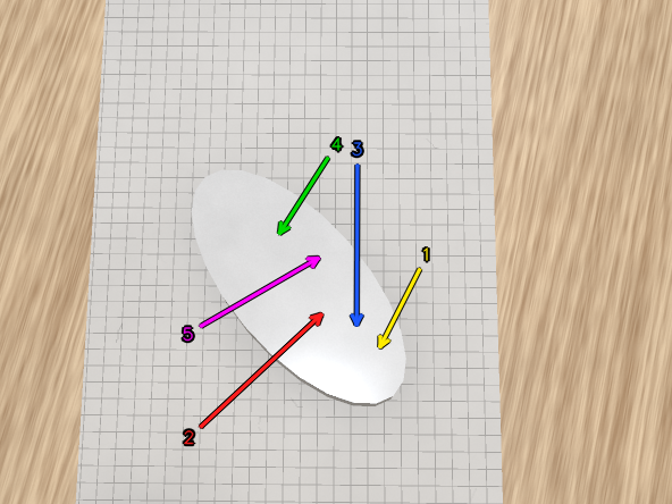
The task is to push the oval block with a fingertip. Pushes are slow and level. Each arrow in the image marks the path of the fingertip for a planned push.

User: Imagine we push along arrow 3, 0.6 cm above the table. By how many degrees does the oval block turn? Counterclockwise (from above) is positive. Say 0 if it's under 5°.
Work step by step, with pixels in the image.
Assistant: The push goes from [357, 165] to [356, 324].
In the image, it goes mostly down.
The center of mass is at [297, 287].
The push's line passes right of the center of mass.
Pushing down, right of the center of mass, turns it clockwise.
Answer: -21
